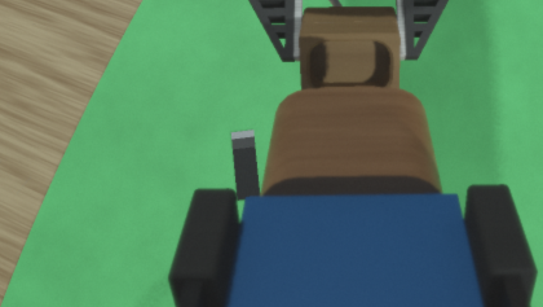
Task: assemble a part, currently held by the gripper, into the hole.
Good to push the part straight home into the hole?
Yes. It's lined up and straight, so slide it straight in.
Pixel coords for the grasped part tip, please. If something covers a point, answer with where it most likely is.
(350, 111)
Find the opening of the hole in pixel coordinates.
(349, 68)
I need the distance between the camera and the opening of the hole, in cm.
19.3 cm
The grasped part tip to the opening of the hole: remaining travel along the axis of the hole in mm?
26.8 mm
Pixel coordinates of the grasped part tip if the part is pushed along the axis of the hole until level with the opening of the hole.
(349, 68)
